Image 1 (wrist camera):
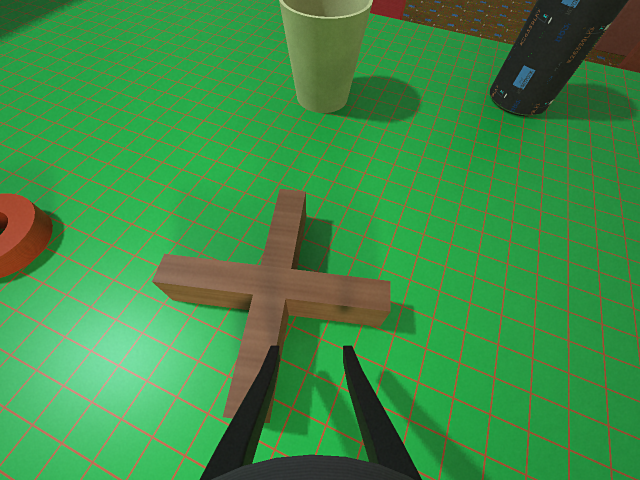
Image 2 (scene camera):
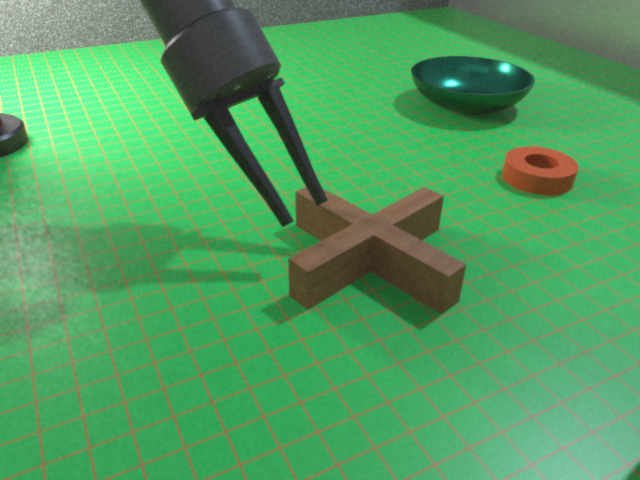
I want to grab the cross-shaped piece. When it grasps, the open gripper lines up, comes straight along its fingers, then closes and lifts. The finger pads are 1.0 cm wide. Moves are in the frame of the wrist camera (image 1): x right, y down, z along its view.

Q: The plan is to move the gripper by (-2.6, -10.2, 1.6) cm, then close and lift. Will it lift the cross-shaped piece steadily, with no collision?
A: No.
